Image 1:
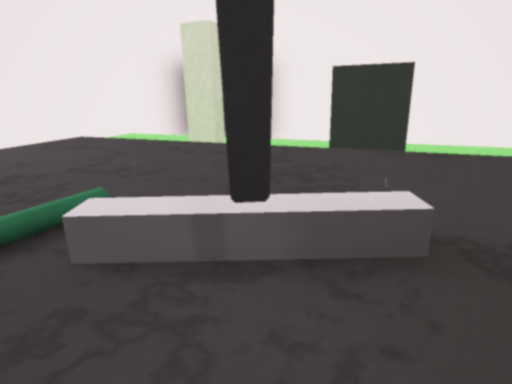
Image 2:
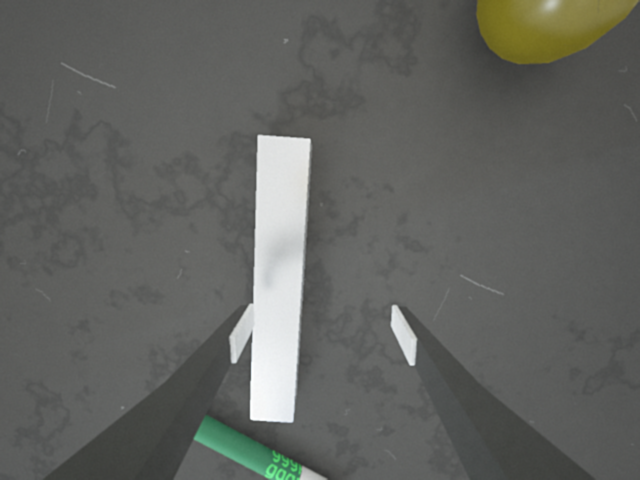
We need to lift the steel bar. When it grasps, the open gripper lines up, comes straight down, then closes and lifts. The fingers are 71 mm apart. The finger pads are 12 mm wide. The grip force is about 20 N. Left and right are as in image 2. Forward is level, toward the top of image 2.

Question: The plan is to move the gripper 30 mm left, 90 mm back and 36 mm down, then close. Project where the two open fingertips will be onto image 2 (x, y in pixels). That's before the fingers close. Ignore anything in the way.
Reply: (231, 408) and (330, 409)

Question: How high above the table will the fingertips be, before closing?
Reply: 14 mm

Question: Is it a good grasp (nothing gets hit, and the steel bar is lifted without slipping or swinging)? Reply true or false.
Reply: false
